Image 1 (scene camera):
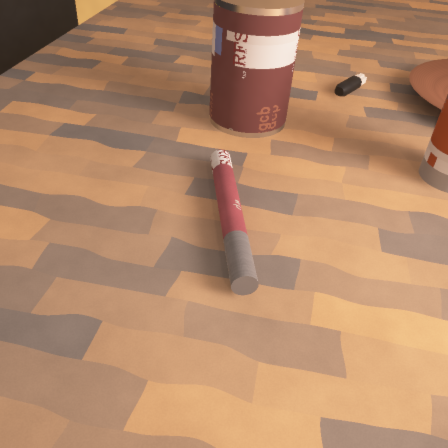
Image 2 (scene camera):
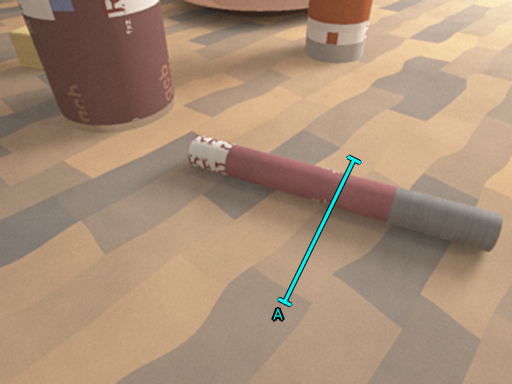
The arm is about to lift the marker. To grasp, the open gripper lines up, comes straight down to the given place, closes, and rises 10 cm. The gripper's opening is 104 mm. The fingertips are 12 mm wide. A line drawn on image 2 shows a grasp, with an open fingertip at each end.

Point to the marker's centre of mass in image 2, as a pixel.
[326, 186]
